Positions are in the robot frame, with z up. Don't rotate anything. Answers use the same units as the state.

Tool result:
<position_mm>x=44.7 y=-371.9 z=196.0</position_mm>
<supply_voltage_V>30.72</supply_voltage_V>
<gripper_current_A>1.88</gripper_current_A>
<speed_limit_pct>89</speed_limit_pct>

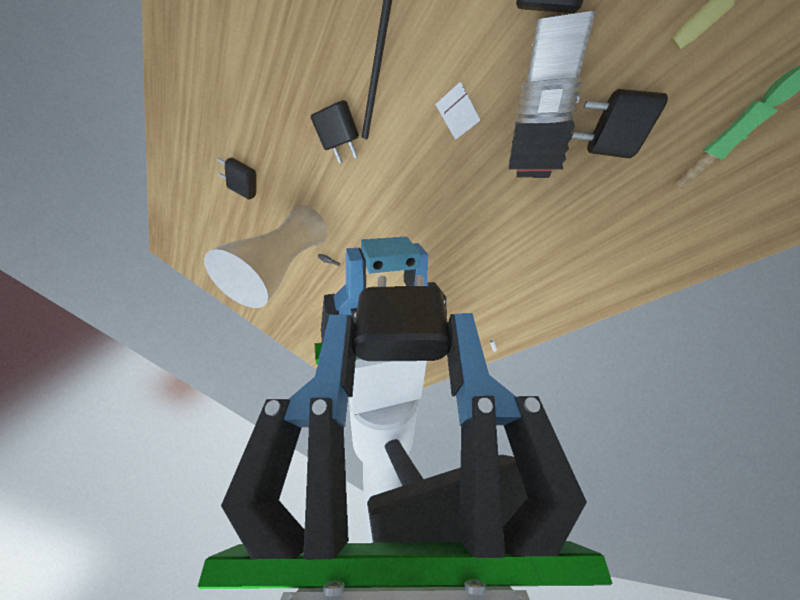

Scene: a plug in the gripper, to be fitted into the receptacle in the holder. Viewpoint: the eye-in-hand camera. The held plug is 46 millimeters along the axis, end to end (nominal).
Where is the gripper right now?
x=44.7 y=-371.9 z=196.0

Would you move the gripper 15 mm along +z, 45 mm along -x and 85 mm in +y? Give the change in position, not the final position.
x=-45.0 y=85.0 z=15.0
